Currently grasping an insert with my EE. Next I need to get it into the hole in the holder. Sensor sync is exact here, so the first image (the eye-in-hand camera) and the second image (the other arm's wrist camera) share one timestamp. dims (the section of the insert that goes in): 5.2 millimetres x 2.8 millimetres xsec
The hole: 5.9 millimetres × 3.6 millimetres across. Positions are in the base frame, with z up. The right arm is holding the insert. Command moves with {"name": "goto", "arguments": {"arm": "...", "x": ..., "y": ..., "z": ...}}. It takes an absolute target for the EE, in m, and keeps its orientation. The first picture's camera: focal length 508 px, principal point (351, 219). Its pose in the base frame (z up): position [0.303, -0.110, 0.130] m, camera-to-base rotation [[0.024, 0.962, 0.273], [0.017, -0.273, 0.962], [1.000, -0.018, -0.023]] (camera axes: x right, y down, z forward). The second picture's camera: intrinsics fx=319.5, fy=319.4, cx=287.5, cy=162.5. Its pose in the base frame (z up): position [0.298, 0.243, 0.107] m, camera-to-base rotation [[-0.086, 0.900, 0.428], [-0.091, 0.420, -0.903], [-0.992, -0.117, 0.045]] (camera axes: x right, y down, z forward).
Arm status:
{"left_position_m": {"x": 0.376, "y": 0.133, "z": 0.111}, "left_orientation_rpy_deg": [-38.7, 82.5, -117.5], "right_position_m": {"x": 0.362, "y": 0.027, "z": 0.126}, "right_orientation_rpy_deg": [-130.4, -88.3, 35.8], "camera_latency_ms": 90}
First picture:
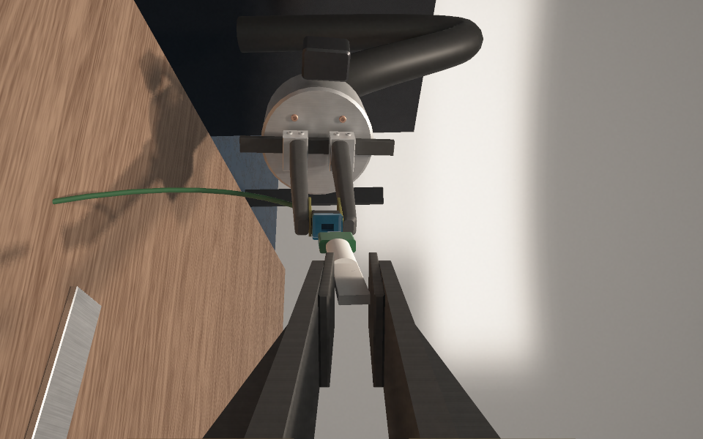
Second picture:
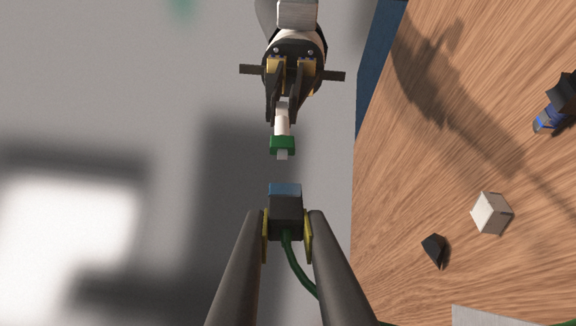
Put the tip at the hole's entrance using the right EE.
{"name": "goto", "arguments": {"arm": "right", "x": 0.367, "y": 0.054, "z": 0.122}}
